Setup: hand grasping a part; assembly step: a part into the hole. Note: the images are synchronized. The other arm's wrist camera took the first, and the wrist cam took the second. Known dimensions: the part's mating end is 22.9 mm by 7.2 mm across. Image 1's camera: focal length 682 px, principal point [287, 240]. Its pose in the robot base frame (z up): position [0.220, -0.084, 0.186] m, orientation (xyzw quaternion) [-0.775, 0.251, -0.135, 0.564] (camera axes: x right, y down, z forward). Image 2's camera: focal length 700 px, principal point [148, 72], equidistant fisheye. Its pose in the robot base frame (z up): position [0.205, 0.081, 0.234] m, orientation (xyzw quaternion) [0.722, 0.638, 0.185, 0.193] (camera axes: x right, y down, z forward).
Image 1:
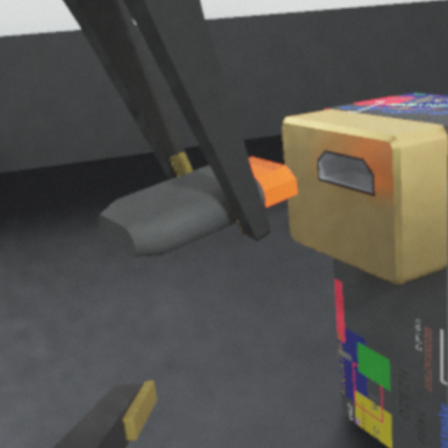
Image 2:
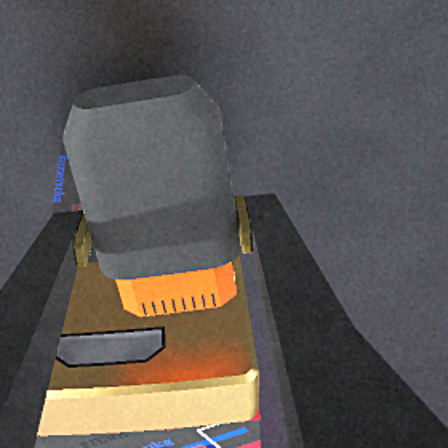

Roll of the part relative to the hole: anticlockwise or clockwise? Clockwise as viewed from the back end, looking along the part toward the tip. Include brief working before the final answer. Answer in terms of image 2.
Across its tip, its midline runs from [124, 307] to [236, 292]
Matched to the hole, that would run from [124, 308] to [236, 291]
So it's rolled about 2° clockwise
Final answer: clockwise
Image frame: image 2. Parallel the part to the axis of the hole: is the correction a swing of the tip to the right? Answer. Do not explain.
no
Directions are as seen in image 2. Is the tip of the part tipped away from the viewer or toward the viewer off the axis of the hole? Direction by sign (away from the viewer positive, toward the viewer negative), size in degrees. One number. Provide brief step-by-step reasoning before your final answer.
Tip at [180, 300]
30 mm back along its center line: [152, 178]
If it were straight, that would be at [165, 189]
The difference has a component of 14.5 px away from the viewer
At about 3.67 px/mm, that's 14.5 / 3.67 = 4.0 mm
Its back end leans asin(4.0 / 30) = 8° that way, so its tip points toward the viewer
Final answer: -8
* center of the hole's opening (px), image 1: [344, 171]
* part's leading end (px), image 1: [271, 173]
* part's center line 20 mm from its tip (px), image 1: [210, 197]
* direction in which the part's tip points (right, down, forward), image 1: [0.78, -0.37, 0.50]
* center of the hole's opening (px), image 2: [107, 348]
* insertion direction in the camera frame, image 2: [0.12, 0.85, 0.51]
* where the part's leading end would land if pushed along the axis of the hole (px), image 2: [185, 338]
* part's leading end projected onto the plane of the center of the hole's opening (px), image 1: [308, 165]
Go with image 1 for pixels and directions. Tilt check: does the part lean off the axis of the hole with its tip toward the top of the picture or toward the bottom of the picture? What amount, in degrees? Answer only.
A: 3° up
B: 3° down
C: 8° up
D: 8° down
C
